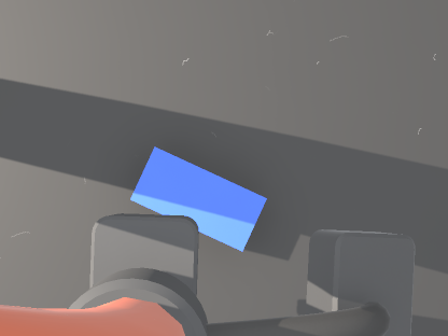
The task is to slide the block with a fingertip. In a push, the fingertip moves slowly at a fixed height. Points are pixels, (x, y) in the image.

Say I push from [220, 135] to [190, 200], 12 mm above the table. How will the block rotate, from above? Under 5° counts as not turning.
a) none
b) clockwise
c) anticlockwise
c
